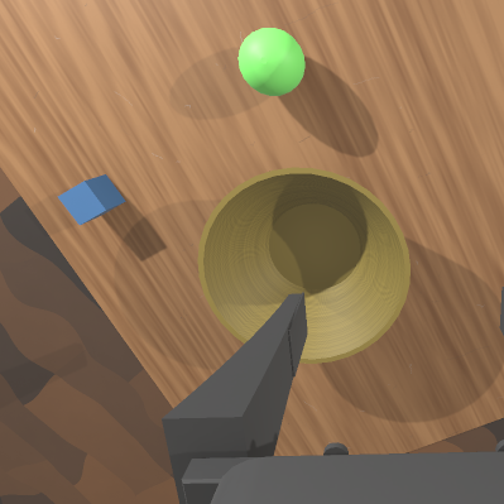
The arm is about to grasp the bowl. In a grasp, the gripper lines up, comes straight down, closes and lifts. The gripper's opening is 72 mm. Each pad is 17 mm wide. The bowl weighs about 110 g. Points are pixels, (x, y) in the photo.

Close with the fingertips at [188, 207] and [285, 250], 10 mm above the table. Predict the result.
It swings in the fingers, since they grip too far from its center of mass.
